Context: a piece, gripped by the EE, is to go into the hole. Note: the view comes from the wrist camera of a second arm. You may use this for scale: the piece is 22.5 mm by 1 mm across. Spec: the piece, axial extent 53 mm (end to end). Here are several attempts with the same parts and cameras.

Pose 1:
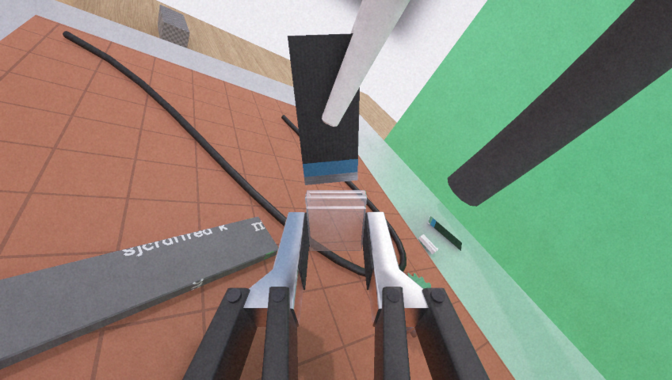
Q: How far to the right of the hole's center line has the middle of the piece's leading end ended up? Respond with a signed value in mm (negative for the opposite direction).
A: -2
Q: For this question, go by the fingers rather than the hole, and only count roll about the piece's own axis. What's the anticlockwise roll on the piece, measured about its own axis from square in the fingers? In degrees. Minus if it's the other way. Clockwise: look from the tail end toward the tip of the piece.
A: +8
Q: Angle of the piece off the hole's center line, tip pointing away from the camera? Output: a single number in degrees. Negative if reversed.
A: -2

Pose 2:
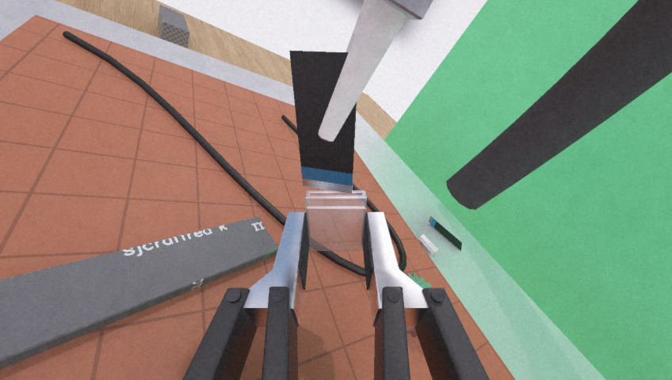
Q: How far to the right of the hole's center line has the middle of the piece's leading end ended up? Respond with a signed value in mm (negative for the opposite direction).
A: -4
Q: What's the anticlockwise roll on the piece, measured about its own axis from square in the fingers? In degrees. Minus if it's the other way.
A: -15
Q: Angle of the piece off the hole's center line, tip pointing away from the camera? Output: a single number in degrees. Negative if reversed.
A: 0

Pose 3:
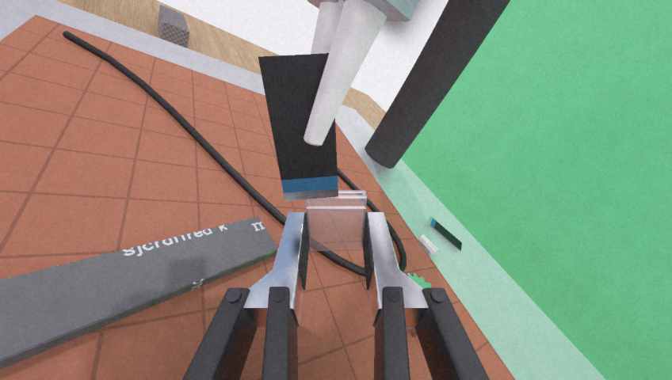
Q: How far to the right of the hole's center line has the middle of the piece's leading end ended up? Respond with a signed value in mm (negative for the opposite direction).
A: -10
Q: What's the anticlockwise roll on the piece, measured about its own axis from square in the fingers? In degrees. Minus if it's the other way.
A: -24
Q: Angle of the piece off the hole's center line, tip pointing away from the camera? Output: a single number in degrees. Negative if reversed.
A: -4

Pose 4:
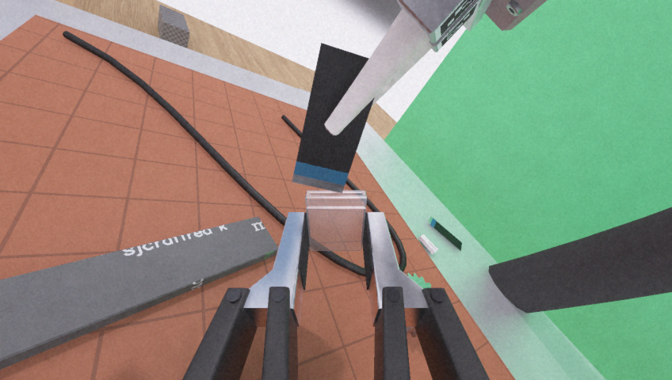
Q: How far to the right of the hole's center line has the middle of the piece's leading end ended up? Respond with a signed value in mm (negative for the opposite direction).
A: -8
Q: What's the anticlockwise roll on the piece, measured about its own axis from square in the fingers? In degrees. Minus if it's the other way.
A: +26
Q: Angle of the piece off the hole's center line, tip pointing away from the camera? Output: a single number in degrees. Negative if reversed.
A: -5

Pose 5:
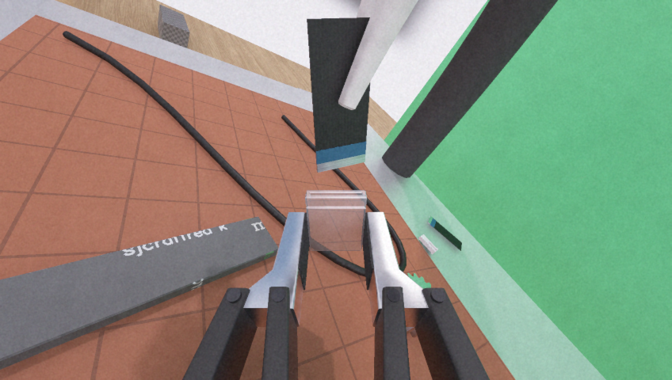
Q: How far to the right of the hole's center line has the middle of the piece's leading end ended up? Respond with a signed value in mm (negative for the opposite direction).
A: +2
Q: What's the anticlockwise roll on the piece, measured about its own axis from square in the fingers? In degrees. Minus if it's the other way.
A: 0
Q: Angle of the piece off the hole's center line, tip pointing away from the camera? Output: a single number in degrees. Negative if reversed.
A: +1

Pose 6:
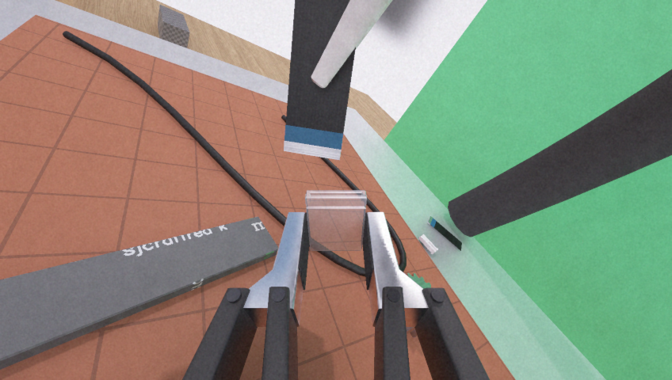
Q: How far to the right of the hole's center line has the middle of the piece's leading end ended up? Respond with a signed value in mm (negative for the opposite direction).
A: -10
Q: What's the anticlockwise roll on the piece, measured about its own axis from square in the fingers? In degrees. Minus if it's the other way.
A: -1
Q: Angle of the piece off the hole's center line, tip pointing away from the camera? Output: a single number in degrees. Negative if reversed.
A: -19

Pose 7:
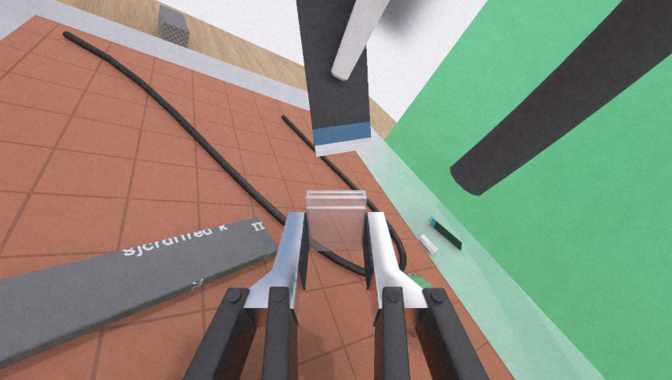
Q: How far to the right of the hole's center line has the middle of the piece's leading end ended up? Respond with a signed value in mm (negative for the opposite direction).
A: +3
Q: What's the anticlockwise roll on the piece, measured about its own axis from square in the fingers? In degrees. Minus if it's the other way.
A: +20
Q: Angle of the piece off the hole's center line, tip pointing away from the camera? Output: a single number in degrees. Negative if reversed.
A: -16

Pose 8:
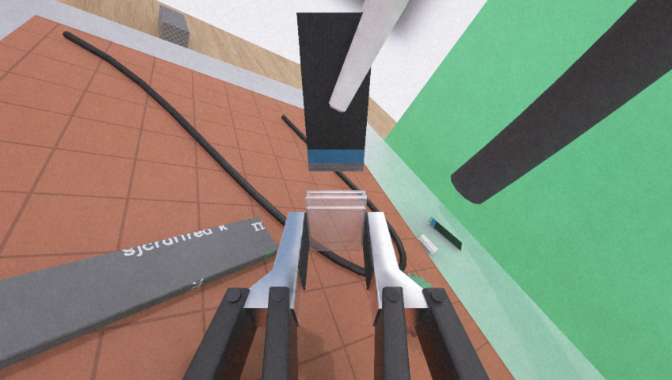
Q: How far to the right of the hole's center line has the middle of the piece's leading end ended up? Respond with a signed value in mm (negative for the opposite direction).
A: 0
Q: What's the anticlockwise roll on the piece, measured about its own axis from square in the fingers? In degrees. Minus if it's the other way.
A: 0
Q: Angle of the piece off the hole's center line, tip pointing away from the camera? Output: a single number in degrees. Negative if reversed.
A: 0
